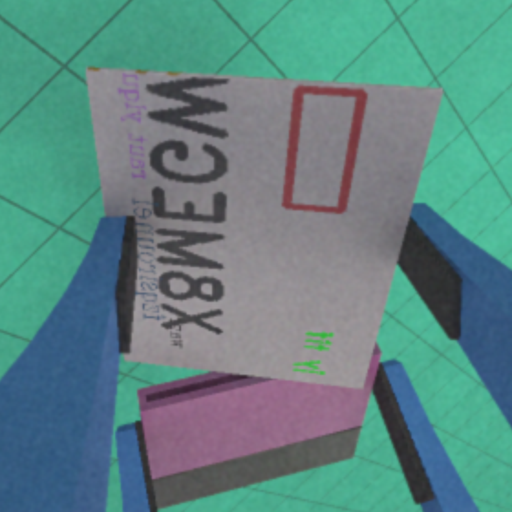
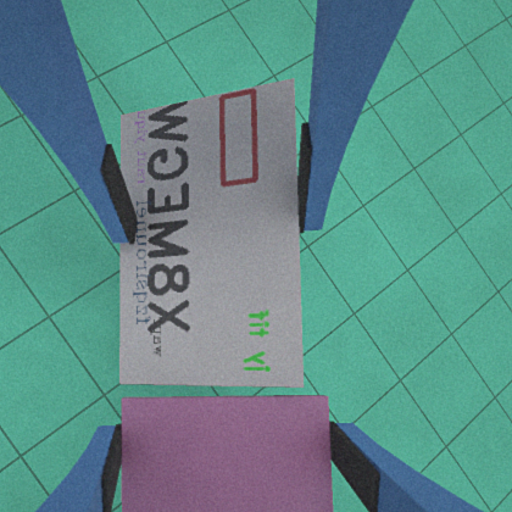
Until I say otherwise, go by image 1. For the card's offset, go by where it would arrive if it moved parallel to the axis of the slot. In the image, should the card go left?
No
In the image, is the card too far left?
Yes
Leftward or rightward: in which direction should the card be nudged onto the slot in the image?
Rightward
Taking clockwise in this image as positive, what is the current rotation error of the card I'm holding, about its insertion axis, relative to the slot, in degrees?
+20°
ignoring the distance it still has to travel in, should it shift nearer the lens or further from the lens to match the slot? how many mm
further from the lens, 3 mm
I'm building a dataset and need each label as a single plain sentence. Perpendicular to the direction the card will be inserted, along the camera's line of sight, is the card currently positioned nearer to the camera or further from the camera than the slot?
It is positioned nearer to the camera.
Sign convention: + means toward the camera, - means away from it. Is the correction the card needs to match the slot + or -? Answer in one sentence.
The correction is -.
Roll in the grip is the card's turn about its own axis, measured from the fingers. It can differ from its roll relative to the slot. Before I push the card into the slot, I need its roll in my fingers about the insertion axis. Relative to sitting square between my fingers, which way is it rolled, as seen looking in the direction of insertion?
Clockwise
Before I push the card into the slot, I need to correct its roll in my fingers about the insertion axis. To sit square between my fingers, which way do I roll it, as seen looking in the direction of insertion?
Counterclockwise
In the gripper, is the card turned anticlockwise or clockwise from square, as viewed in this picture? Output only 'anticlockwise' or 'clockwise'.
clockwise
